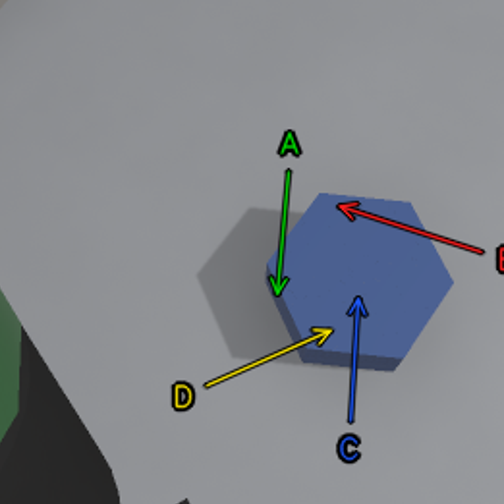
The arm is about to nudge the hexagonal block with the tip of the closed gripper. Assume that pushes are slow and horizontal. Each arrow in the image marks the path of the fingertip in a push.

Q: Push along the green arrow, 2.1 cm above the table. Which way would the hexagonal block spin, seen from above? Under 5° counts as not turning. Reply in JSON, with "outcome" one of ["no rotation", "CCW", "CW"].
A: {"outcome": "CCW"}
